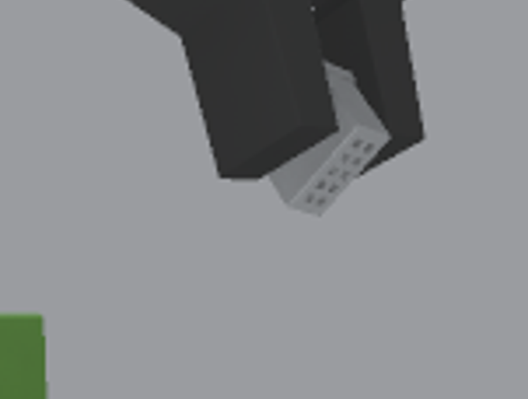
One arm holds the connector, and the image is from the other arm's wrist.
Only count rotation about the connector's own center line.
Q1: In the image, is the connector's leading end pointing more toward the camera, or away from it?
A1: toward
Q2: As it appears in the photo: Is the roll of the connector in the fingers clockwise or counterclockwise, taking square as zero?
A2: clockwise
